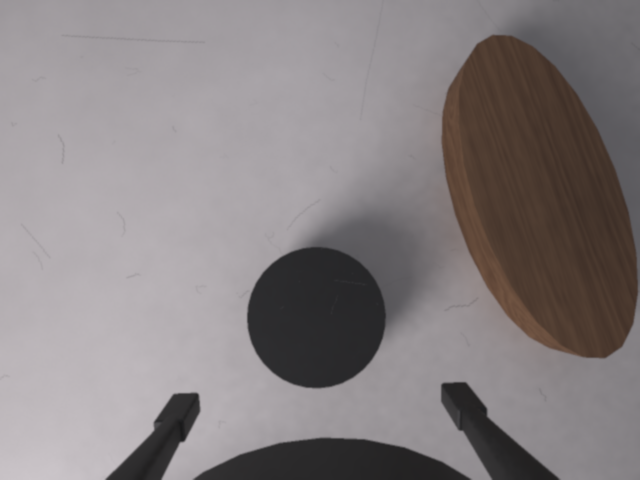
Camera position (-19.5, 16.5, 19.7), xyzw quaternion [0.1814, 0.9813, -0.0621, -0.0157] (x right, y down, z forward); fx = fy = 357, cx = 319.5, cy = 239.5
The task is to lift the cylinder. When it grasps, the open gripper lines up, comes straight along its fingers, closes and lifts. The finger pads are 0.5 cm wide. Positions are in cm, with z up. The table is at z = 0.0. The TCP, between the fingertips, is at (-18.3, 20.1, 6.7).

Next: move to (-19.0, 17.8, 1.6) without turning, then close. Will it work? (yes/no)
yes

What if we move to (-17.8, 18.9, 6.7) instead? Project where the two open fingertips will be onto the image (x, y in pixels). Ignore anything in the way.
(175, 374) and (413, 365)
